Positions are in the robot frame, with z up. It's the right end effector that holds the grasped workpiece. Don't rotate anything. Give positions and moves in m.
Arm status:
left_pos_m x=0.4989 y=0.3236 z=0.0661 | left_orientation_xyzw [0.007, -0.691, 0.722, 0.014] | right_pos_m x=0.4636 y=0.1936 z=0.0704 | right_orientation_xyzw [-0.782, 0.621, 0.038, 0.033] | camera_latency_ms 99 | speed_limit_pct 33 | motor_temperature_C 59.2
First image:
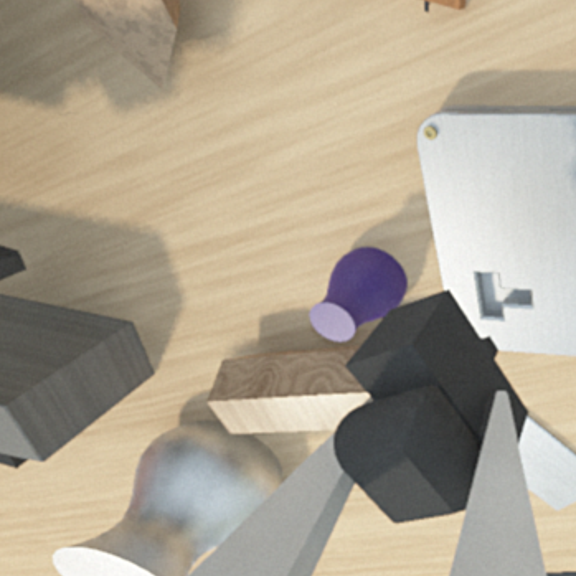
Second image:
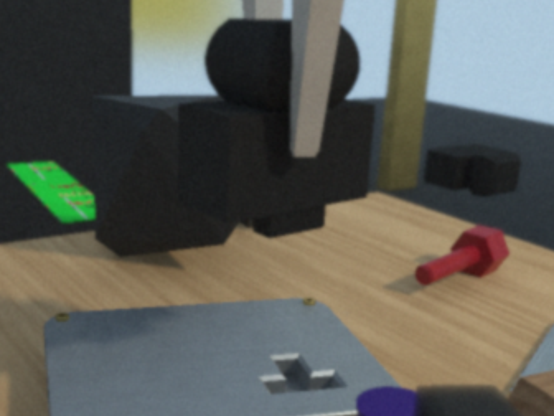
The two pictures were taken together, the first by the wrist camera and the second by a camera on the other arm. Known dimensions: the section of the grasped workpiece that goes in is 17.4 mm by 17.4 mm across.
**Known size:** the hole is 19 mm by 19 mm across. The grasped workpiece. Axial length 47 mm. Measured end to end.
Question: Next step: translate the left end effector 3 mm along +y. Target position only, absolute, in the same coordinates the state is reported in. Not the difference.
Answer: x=0.4989 y=0.3266 z=0.0661

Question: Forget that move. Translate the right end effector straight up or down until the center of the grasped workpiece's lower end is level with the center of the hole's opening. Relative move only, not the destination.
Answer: x=0.0000 y=0.0000 z=-0.0401

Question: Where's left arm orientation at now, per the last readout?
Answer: [0.007, -0.691, 0.722, 0.014]
